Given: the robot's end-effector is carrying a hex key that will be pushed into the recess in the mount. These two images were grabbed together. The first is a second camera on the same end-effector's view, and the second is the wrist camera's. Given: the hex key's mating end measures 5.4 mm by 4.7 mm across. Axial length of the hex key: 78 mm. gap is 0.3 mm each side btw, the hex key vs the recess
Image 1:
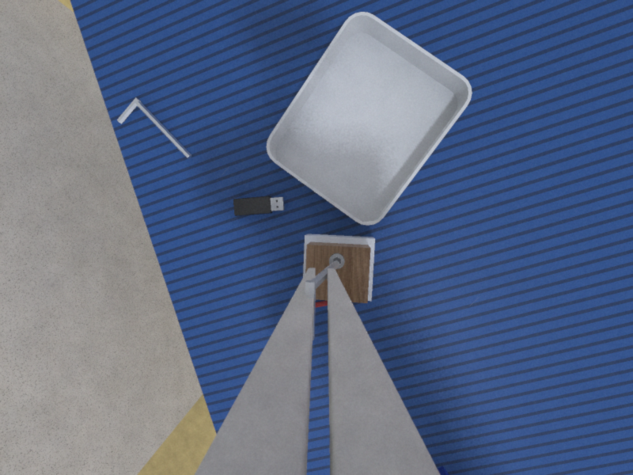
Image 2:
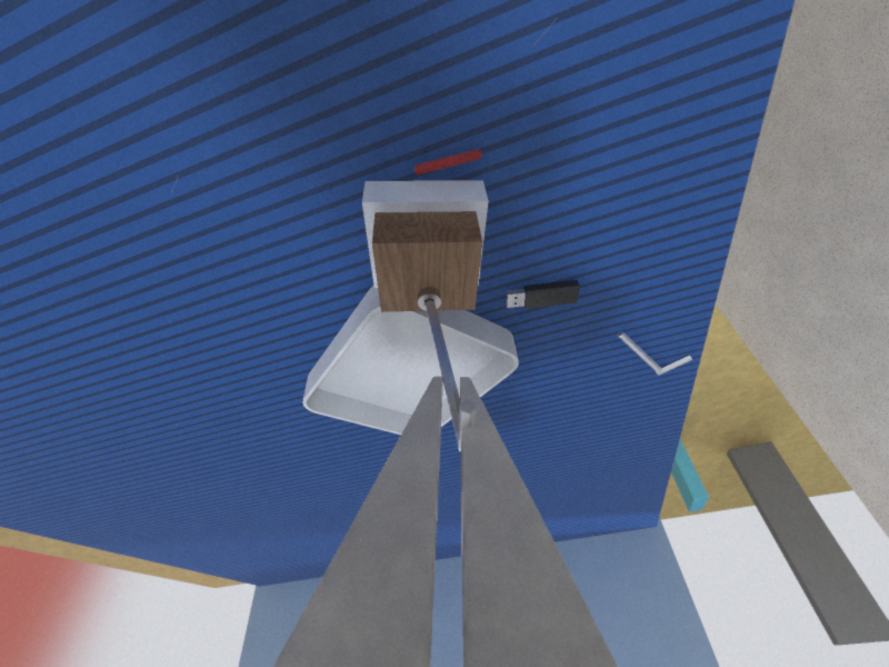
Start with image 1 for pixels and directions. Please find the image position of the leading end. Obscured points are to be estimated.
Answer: x=336, y=263

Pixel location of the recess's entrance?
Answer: x=336, y=261

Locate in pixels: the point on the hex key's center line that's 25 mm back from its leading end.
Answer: x=330, y=269

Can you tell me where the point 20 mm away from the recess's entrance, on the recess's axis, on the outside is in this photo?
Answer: x=335, y=265

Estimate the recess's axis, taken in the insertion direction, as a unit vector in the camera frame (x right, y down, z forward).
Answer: [0.11, -0.07, 0.99]

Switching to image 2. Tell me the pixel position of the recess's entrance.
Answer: x=429, y=302

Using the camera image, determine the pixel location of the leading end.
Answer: x=429, y=303

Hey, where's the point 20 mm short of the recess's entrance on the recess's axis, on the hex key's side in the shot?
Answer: x=431, y=332

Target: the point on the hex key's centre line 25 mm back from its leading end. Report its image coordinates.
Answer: x=439, y=342

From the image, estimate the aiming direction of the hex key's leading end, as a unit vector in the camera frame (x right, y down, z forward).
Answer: [-0.20, -0.74, 0.65]

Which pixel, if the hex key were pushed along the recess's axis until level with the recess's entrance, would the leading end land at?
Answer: x=429, y=300

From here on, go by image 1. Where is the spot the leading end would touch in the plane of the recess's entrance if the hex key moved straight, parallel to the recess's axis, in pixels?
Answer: x=336, y=263

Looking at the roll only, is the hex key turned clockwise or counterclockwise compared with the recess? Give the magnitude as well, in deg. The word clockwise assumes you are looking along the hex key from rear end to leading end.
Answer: Unclear from this view: somewhere between 23° clockwise and 10° counterclockwise. I'd look again from closer, or from another side.

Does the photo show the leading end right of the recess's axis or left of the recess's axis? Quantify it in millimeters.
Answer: Left, 0.1 mm

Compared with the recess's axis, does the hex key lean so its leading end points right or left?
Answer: Right

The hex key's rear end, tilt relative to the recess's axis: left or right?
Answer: Left

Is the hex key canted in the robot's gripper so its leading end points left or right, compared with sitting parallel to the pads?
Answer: Right

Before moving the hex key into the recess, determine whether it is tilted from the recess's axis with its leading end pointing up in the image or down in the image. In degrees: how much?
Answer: 0°

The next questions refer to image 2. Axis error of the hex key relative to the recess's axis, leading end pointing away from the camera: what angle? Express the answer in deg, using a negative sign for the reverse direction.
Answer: 0
